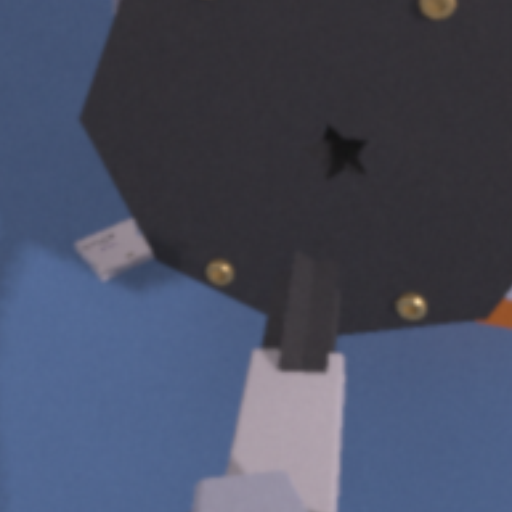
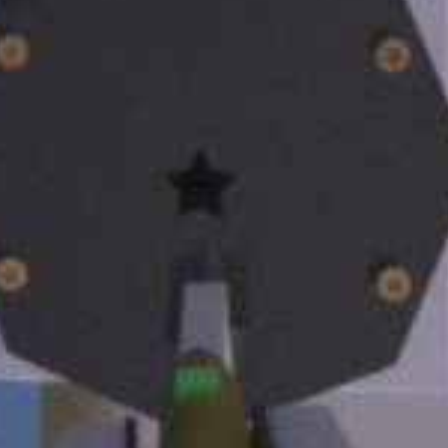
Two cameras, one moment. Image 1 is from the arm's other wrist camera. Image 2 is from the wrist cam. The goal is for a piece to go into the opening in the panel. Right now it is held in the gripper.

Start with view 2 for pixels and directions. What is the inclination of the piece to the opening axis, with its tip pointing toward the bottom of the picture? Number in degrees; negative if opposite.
-6.5
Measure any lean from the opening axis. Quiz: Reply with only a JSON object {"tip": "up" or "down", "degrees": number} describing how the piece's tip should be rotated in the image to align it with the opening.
{"tip": "down", "degrees": 6.5}
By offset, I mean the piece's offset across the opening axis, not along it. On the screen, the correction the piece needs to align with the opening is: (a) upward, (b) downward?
(a) upward
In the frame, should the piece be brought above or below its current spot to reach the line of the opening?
Above
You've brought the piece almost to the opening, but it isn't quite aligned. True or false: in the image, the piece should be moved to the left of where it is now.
True
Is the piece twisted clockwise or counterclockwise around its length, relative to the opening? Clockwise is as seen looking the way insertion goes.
Counterclockwise
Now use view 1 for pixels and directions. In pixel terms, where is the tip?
(310, 275)
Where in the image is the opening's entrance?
(337, 153)
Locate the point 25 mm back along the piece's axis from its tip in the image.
(287, 443)
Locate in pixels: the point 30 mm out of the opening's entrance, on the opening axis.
(293, 289)
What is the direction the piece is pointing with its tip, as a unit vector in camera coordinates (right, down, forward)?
[0.19, -0.49, 0.85]
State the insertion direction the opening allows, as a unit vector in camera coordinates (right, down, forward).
[0.30, -0.48, 0.82]
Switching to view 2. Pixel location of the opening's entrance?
(200, 187)
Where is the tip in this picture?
(209, 267)
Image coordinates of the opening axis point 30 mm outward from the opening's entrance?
(195, 254)
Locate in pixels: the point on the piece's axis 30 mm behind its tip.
(207, 419)
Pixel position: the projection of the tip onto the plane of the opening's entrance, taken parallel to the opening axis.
(210, 200)
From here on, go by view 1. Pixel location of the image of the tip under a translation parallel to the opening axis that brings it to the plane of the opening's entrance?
(349, 147)
